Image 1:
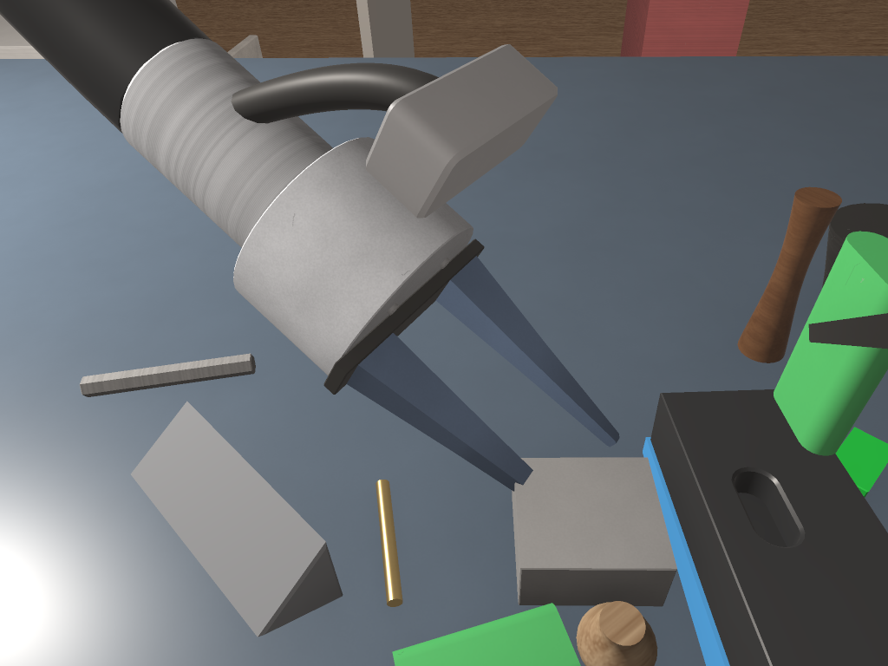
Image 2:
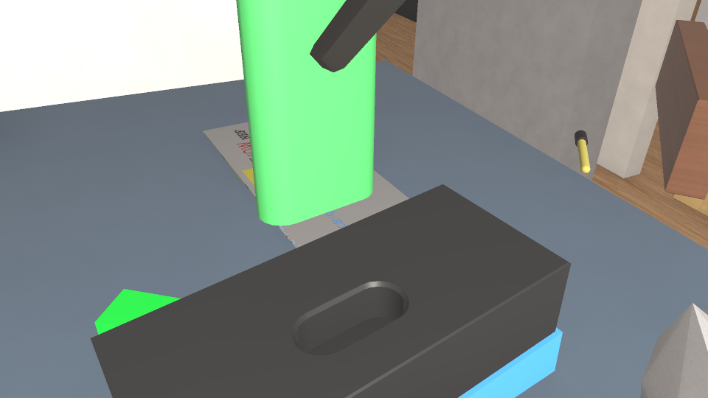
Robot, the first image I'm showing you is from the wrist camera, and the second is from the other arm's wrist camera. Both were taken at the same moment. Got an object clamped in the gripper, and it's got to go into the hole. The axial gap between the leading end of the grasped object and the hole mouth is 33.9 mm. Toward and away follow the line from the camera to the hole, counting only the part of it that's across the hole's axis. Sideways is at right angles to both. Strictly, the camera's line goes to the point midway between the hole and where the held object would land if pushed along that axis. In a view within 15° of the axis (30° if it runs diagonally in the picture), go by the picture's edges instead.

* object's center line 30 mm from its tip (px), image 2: (312,60)
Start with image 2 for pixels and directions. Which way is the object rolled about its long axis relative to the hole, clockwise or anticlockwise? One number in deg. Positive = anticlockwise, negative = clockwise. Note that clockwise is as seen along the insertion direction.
1
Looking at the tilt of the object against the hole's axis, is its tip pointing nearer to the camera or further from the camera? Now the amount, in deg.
nearer, 4°
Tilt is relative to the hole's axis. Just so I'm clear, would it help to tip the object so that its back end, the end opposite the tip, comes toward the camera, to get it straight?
Yes
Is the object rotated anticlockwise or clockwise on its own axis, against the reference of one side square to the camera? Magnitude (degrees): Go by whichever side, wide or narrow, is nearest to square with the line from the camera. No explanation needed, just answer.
anticlockwise, 31°
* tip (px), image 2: (317,200)
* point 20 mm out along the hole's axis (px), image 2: (348,252)
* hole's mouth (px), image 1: (766,505)
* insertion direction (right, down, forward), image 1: [0.05, 0.80, 0.60]
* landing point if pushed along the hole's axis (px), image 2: (327,314)
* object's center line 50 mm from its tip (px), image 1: (878,281)
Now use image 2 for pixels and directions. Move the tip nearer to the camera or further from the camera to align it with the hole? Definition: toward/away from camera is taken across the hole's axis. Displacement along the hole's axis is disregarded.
nearer
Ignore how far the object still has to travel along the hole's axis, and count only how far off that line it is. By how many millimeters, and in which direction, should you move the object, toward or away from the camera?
1.3 mm toward the camera
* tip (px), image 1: (804,419)
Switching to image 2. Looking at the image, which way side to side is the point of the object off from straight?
Left
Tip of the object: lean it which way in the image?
Right
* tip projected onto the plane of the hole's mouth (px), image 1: (773,493)
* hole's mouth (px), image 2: (351,316)
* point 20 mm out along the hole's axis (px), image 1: (783,462)
